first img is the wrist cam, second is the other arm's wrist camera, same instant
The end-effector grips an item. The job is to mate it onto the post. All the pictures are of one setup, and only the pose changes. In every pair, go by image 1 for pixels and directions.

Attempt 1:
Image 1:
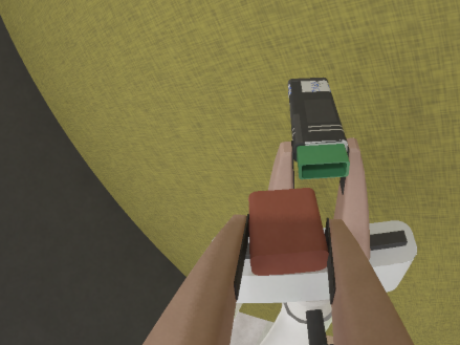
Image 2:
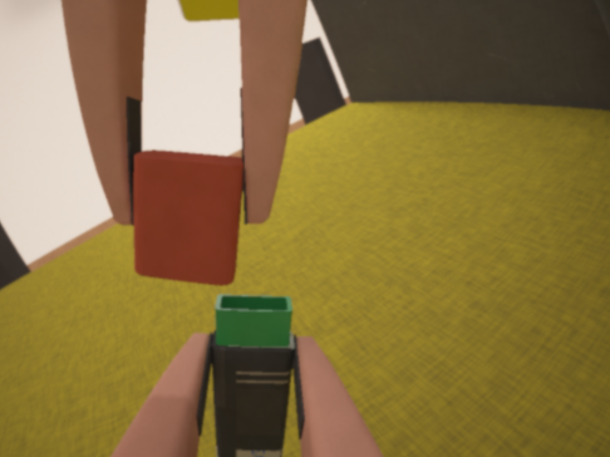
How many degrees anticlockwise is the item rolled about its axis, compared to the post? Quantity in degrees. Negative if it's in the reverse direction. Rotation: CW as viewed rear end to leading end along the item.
-2
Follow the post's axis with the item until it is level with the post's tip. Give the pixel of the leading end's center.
(281, 180)

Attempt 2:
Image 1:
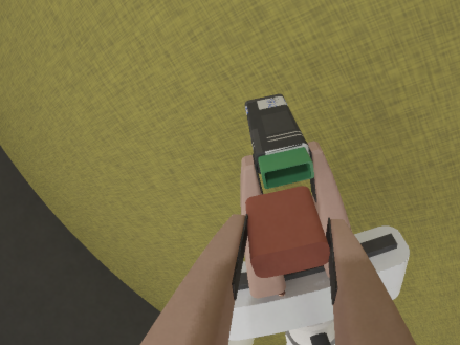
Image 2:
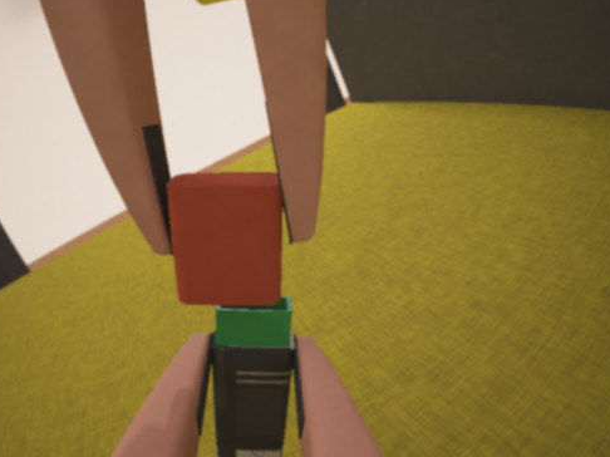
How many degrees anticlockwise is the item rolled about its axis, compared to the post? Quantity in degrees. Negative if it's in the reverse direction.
1
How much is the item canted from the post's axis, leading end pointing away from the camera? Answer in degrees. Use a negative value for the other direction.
-2
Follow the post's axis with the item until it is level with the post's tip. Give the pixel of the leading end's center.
(276, 192)
